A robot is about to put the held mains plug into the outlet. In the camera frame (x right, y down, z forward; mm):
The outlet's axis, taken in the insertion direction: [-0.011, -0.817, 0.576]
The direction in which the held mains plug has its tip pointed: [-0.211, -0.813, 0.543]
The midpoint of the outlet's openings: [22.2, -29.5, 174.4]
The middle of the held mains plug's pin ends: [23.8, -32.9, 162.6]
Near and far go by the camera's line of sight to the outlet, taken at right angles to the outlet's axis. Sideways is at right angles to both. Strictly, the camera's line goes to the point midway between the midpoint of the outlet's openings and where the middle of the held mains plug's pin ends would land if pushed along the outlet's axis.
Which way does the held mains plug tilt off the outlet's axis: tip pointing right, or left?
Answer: Left
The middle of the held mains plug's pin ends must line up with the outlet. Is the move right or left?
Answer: Left
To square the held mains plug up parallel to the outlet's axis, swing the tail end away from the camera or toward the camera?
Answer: Toward
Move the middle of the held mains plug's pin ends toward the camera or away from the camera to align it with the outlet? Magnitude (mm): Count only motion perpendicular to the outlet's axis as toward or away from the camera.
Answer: 11.0 mm away
